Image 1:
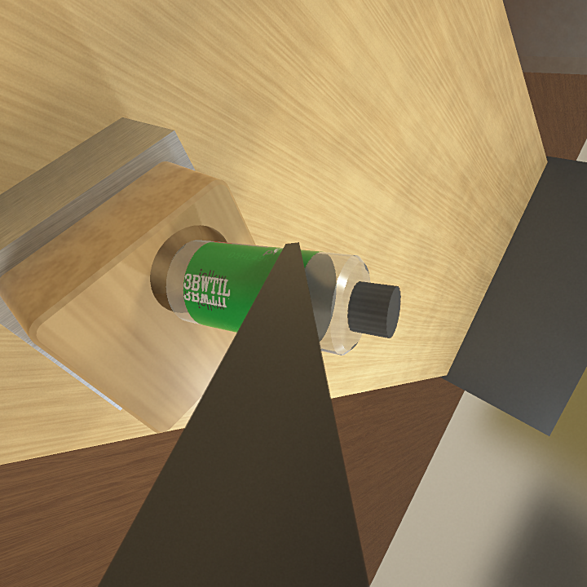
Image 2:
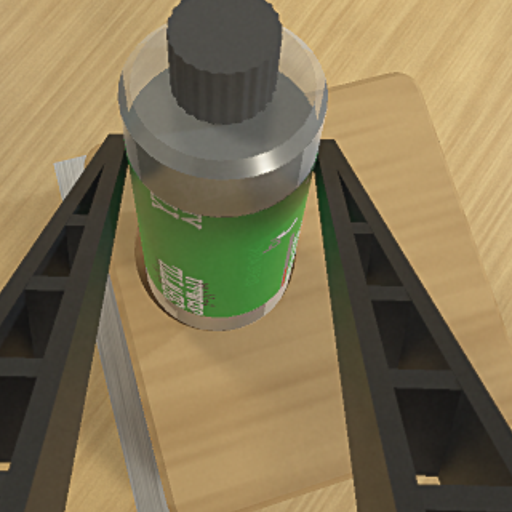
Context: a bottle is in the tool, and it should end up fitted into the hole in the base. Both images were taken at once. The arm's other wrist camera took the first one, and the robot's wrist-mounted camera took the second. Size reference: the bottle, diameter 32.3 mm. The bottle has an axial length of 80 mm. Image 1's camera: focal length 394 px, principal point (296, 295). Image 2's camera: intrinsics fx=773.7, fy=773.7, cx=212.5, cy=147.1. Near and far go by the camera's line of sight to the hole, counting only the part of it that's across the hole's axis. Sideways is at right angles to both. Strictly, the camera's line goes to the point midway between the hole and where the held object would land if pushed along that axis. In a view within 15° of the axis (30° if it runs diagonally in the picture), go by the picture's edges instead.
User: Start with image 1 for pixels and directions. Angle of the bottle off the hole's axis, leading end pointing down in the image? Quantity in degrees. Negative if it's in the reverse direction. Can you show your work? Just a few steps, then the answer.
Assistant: Leading end at (193, 280)
50 mm back along its center line: (306, 298)
If it were straight, that would be at (280, 336)
The difference has a component of 46.9 px up in the image
At about 3.04 px/mm, that's 46.9 / 3.04 = 15.4 mm
Its rear end leans asin(15.4 / 50) = 18° that way, so its leading end points down in the image
=> +18
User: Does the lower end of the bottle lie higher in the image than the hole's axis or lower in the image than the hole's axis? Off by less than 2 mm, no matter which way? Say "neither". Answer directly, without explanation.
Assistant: lower
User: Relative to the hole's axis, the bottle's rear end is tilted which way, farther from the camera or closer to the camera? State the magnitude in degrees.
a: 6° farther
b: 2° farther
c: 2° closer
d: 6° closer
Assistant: a
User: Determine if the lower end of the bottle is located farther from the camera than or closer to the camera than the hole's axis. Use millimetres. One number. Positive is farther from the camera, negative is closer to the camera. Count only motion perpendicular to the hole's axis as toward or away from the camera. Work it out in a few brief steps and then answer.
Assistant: Leading end at (193, 280), hole at (193, 270)
Gap along the axis ≈ 6.4 mm
Pushed straight in, it lands at (184, 275)
Its miss has a component of 5.4 px closer to the camera
Scale that way ≈ 1.97 px/mm
Offset = 5.4 / 1.97 = 2.7 mm
=> -2.7
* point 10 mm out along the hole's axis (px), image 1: (207, 279)
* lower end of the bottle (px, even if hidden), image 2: (218, 264)
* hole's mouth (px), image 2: (215, 248)
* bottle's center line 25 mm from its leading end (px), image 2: (219, 212)
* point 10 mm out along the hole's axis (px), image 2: (220, 242)
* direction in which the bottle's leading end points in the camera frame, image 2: [-0.01, 0.54, 0.84]
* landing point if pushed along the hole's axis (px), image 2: (215, 267)
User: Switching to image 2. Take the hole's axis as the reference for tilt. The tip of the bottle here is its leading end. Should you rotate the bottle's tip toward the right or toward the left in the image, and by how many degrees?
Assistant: Toward the left, 5°
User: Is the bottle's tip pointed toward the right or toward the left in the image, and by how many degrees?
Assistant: Toward the right, 5°
